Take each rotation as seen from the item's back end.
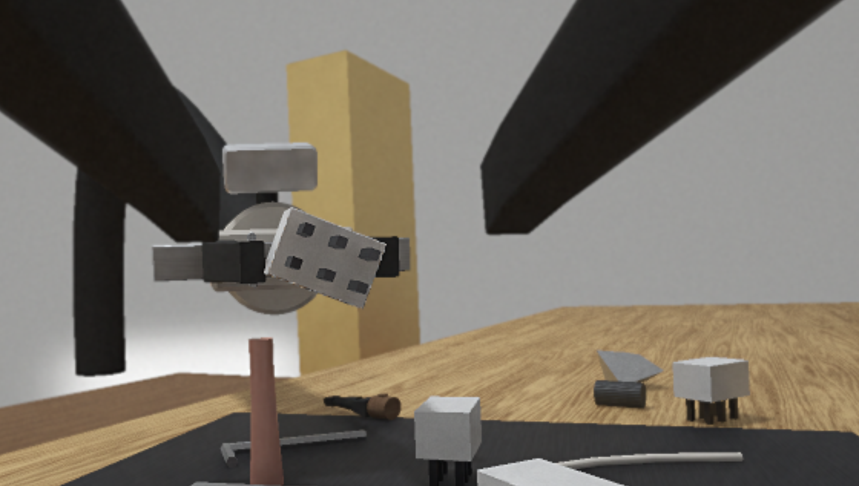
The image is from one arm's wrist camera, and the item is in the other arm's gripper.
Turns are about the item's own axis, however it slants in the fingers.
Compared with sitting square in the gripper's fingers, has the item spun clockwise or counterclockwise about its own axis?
Counterclockwise

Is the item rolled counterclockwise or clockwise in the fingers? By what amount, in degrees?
Counterclockwise, 23°
